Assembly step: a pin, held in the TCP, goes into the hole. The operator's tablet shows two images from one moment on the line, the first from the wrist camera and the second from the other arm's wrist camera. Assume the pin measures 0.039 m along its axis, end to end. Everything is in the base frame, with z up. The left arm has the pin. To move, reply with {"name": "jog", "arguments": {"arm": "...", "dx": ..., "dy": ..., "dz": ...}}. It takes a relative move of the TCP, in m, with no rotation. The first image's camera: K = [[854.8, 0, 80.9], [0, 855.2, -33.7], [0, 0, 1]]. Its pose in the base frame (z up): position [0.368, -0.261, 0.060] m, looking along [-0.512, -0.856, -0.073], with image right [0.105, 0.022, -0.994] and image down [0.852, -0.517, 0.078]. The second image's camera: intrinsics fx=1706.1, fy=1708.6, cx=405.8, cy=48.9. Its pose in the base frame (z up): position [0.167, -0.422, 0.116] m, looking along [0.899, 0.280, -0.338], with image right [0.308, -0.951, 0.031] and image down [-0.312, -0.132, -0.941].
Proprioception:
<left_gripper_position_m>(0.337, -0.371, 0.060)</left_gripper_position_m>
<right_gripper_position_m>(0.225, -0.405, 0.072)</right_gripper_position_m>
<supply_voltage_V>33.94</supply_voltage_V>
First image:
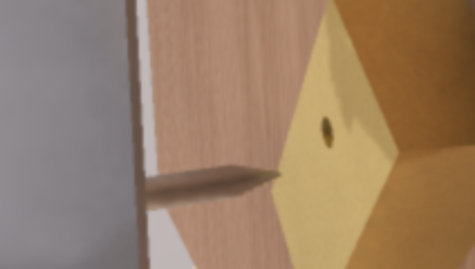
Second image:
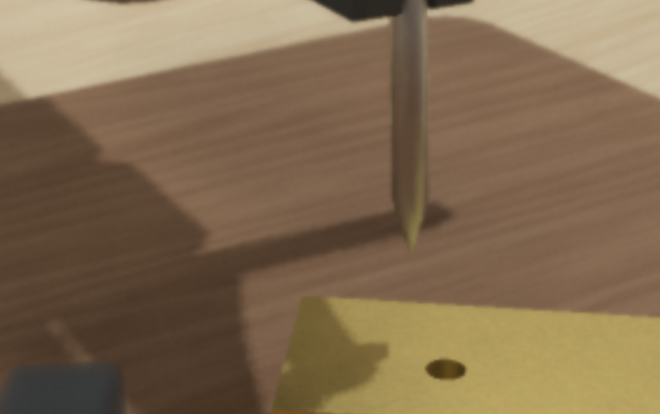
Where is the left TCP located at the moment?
(0.337, -0.371, 0.060)
